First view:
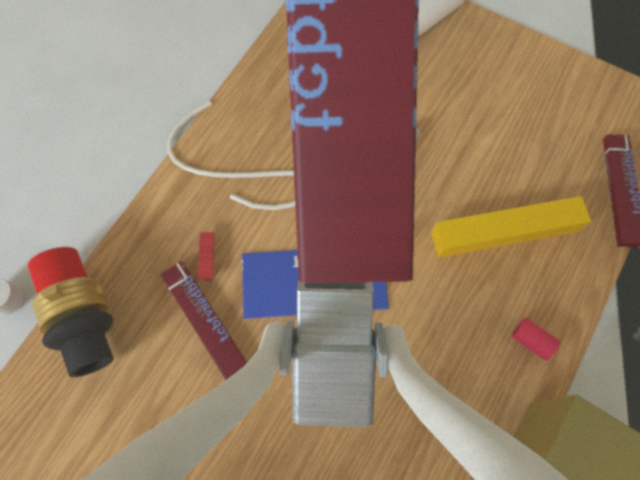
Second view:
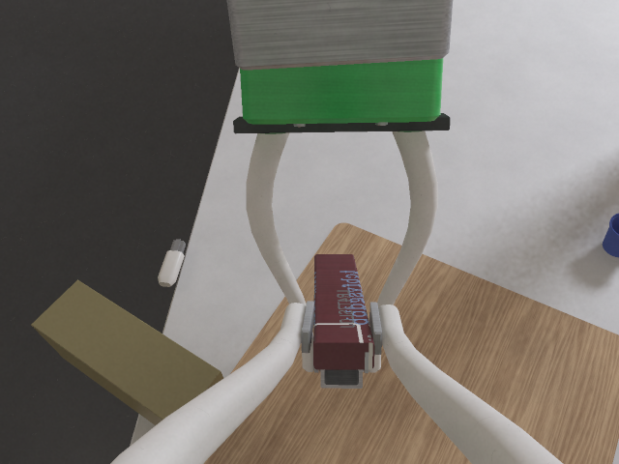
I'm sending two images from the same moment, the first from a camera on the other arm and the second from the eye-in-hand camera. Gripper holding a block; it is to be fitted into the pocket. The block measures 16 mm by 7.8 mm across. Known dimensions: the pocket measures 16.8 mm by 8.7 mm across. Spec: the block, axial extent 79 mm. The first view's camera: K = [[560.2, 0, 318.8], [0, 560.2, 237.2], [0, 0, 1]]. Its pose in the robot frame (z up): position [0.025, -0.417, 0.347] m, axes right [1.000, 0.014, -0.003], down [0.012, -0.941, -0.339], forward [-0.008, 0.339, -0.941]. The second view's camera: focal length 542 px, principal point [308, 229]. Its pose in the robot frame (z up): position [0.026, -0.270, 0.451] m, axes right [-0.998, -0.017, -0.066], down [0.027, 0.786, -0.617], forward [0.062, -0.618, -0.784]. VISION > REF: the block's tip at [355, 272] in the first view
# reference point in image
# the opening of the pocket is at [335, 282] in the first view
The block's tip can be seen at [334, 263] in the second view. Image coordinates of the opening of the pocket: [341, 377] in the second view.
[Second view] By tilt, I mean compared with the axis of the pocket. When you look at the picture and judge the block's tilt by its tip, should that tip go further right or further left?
The tip should go further right.
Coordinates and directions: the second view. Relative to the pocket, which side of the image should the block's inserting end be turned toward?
Right
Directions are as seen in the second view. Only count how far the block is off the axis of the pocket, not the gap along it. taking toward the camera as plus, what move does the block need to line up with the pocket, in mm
-67.6 mm
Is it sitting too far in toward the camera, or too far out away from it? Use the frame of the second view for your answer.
Too far in toward the camera
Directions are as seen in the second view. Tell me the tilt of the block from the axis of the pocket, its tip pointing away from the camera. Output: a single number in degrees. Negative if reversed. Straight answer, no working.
+0.1
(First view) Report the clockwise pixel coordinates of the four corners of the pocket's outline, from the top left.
[305, 276], [365, 277], [366, 289], [303, 288]
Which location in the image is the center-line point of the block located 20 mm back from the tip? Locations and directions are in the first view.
[353, 132]
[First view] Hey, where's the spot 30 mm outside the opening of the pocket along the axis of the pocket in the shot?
[337, 175]
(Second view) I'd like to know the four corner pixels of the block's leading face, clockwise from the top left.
[314, 254], [354, 254], [353, 272], [314, 272]
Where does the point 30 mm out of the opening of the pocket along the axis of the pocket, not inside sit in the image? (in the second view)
[341, 412]
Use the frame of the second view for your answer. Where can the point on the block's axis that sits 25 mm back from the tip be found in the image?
[336, 284]
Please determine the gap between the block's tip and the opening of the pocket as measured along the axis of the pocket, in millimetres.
29.5
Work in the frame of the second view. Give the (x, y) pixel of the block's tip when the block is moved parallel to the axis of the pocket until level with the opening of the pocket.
[334, 243]
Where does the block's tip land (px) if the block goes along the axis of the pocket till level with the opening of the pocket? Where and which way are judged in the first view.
[350, 443]
